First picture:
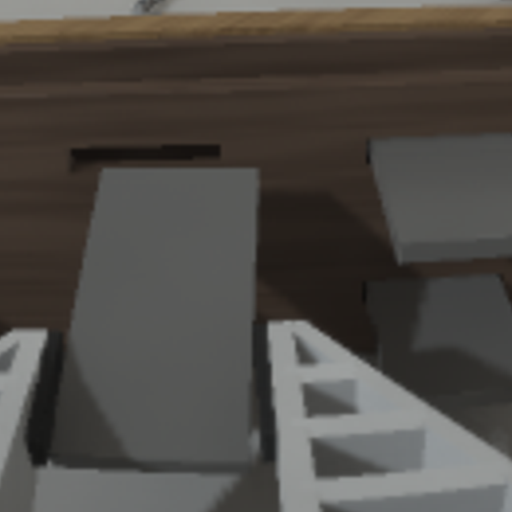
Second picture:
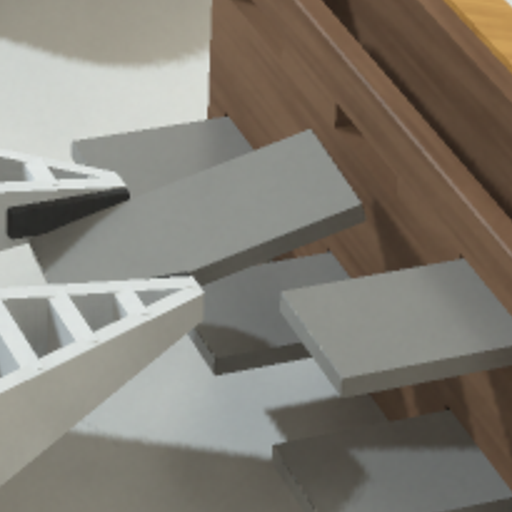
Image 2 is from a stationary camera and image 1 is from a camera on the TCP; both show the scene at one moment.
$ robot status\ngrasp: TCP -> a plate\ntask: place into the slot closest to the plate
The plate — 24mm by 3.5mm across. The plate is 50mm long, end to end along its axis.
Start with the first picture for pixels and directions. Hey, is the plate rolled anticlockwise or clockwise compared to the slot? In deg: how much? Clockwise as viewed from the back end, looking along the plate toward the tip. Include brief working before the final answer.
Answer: Across its tip, its midline runs from [104, 174] to [258, 174]
Matched to the slot, that would run from [104, 174] to [258, 174]
So it's rolled about 0°
Final answer: 0°
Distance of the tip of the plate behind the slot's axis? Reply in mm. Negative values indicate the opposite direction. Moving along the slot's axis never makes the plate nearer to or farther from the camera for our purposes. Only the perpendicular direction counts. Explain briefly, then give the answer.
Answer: The first picture: tip at [180, 174], slot at [143, 159]
The second picture: tip at [338, 173], slot at [365, 152]
Let g be the gap along the axis, d the offset away from the first picture's camera, and s the offset to the right in the first picture
s ≈ 6.2 mm
In the first picture it looks 1.2 mm out along the axis: 0.48 g + 0.88 d - 0.04 s = 1.2
In the second picture it looks 4.8 mm out along the axis: 0.93 g + 0.26 d - 0.26 s = 4.8
Solving: g = 7.6 mm, d = -2.5 mm
Final answer: -2.5
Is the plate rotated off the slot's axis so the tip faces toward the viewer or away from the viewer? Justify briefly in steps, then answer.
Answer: If it were straight, the plate would be seen about 29° from end-on
It's seen about 46° from end-on
Its back end leans 46 - 29 = 17° away from the viewer, so its tip points toward the viewer
Final answer: toward
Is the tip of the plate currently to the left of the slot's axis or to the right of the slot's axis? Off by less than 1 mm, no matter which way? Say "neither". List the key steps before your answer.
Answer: Tip at [180, 174], slot at [143, 159]
Gap along the axis ≈ 7.6 mm
Pushed straight in, it lands at [183, 152]
Its miss has a component of 38.6 px to the right
Scale that way ≈ 6.19 px/mm
Offset = 38.6 / 6.19 = 6.2 mm
Final answer: right
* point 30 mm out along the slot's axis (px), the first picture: [122, 263]
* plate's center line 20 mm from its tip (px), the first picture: [168, 276]
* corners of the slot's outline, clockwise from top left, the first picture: [65, 148], [220, 143], [221, 170], [68, 174]
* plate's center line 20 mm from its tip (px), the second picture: [223, 219]
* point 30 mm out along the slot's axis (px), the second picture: [193, 180]
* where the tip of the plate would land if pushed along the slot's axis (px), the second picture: [382, 166]
